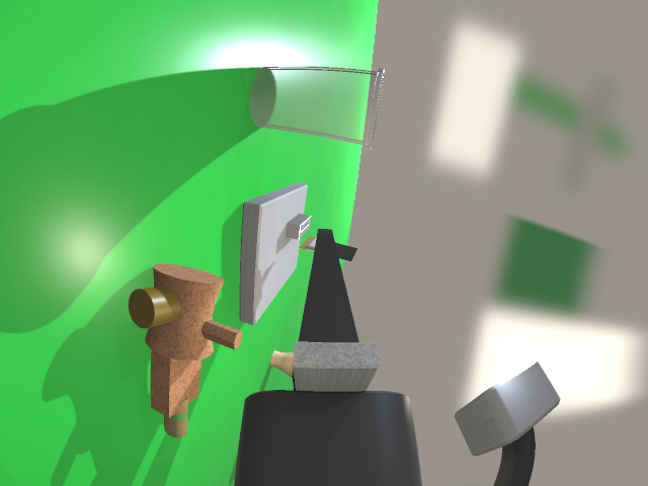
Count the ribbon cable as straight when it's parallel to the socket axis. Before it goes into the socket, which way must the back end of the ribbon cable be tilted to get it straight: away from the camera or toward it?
The back end must be tilted 5° away from the camera.

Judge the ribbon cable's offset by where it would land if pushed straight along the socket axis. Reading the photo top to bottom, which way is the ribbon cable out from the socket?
Toward the bottom

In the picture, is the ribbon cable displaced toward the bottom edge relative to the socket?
Yes

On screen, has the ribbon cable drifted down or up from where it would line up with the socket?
Down

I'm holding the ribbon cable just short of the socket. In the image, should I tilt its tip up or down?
Down

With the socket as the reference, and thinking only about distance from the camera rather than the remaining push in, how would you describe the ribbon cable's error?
Closer to the camera than the target

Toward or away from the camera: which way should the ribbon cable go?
Away from the camera

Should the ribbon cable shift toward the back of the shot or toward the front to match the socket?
Toward the back
